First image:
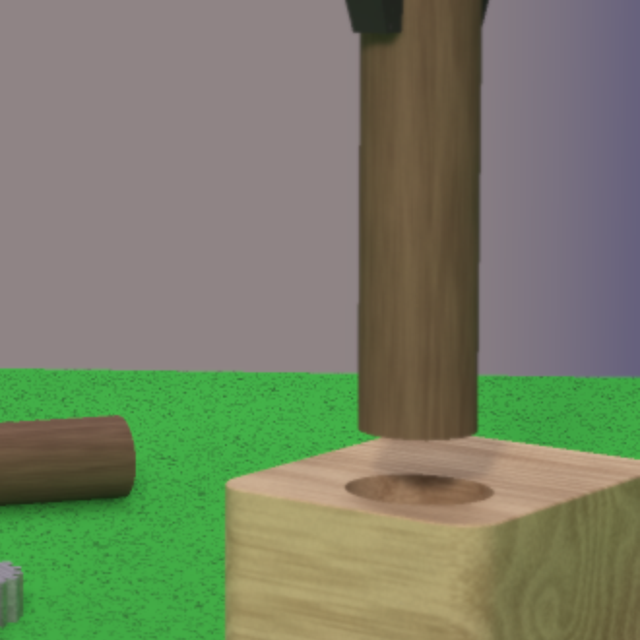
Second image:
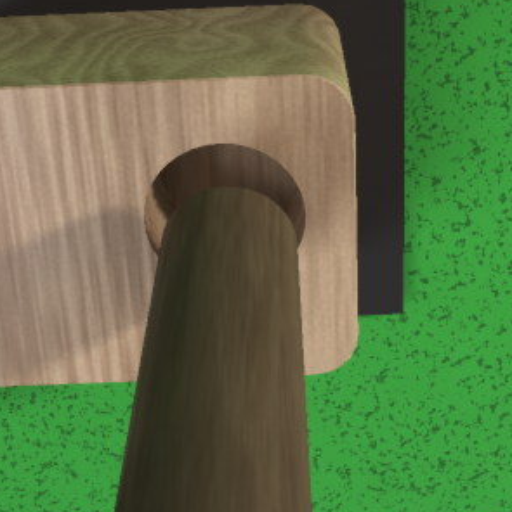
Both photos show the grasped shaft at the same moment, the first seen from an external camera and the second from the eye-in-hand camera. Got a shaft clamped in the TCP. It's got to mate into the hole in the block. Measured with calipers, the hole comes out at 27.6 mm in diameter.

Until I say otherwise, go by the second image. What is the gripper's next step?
It's lined up and straight, so push it straight in.
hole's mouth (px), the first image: (418, 489)
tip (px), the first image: (417, 429)
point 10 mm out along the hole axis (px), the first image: (419, 437)
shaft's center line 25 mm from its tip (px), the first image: (418, 298)
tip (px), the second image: (229, 248)
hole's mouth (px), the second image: (224, 218)
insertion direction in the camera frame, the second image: [0.00, -0.43, 0.90]
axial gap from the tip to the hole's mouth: 12 mm
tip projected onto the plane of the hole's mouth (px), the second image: (231, 217)
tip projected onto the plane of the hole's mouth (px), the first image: (416, 490)
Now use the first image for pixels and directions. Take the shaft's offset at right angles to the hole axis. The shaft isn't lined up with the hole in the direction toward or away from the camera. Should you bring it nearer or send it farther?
Farther
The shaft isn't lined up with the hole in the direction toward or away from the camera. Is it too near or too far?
Too near
